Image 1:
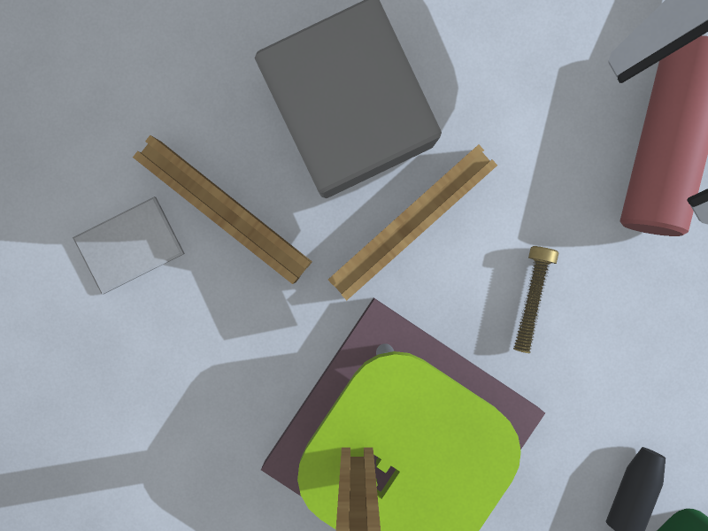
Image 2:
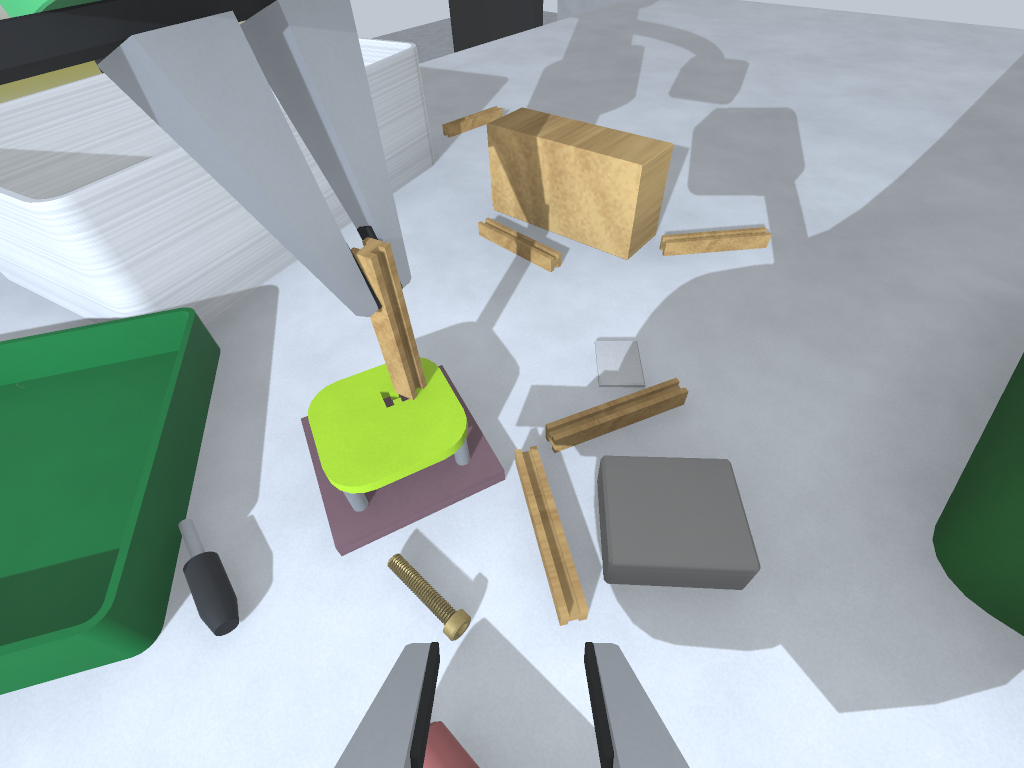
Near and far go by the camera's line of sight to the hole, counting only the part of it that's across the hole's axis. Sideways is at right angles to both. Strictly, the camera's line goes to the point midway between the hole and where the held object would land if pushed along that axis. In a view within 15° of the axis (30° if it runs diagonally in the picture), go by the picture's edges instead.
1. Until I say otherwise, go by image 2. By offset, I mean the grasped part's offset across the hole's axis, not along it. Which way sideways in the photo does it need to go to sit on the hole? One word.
left
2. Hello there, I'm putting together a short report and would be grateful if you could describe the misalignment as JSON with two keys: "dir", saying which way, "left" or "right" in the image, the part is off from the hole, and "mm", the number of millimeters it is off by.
{"dir": "right", "mm": 6.0}
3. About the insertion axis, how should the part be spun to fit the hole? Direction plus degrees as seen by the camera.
CW 34°
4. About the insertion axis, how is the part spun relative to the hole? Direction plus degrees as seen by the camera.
CCW 34°
